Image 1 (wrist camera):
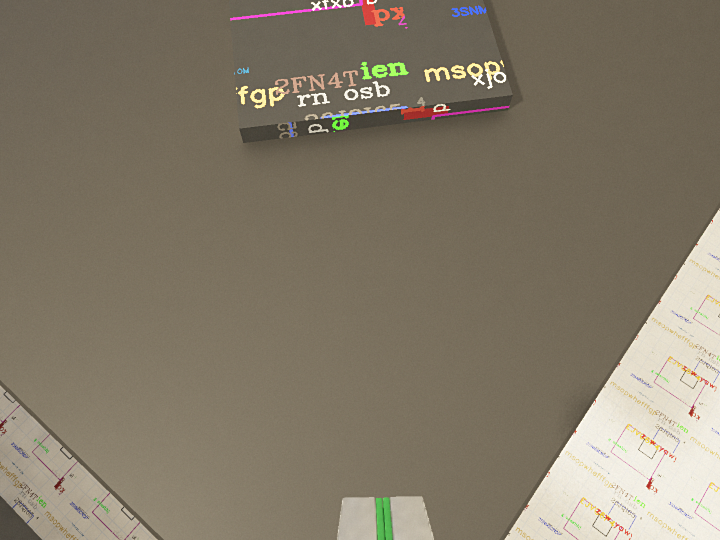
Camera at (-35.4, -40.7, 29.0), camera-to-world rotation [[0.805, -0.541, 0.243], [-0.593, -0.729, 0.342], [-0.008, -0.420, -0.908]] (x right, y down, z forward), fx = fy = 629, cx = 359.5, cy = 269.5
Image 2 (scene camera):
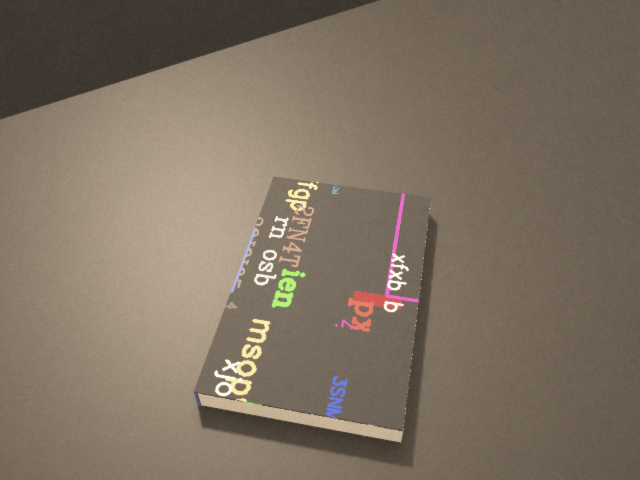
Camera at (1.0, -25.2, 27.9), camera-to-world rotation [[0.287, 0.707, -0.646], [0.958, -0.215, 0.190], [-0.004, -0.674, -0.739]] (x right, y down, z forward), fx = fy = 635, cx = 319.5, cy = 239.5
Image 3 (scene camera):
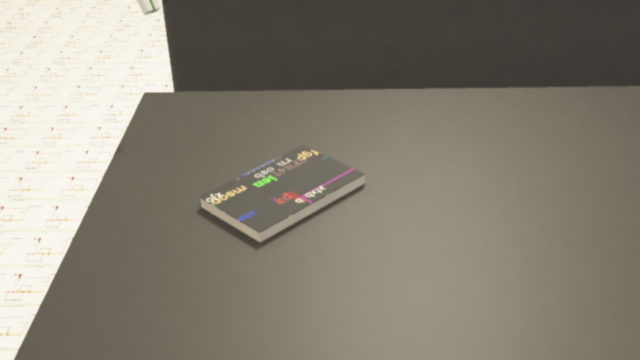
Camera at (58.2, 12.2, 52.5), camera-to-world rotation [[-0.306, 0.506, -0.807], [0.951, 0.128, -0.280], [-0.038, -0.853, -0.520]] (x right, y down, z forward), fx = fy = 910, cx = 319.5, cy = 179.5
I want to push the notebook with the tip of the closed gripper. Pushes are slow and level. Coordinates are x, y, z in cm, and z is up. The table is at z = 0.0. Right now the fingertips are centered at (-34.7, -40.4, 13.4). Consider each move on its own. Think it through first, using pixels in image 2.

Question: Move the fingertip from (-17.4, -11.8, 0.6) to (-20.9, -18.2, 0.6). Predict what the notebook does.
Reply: Center of mass: (327, 289)
Path: (461, 285) to (328, 265)
Looking along the push, its line passes 1.7 cm right of the center of mass.
Pushing on the right turns it counterclockwise.
Answer: It slides, and turns counterclockwise by about 20° (seen from above).

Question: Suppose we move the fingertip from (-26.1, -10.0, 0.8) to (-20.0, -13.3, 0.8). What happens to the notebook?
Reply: Center of mass: (327, 289)
Path: (428, 175) to (417, 255)
Looking along the push, its line passes 4.6 cm left of the center of mass.
Pushing on the left turns it clockwise.
Answer: It slides, and turns clockwise by about 15° (seen from above).

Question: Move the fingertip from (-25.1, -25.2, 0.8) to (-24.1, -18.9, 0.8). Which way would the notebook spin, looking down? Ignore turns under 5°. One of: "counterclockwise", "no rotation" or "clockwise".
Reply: Center of mass: (327, 289)
Path: (192, 237) to (302, 225)
Looking along the push, its line passes 4.8 cm left of the center of mass.
Pushing on the left turns it clockwise.
Answer: clockwise

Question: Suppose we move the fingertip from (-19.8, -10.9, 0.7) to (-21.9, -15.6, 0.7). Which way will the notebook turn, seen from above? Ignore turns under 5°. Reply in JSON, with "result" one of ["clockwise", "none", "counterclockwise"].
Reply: Center of mass: (327, 289)
Path: (457, 250) to (366, 241)
Looking along the push, its line passes 3.8 cm right of the center of mass.
Pushing on the right turns it counterclockwise.
Answer: {"result": "counterclockwise"}

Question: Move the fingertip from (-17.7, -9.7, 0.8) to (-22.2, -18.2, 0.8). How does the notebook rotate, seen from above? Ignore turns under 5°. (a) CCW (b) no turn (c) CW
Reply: Center of mass: (327, 289)
Path: (494, 271) to (322, 245)
Looking along the push, its line passes 2.9 cm right of the center of mass.
Pushing on the right turns it counterclockwise.
Answer: a
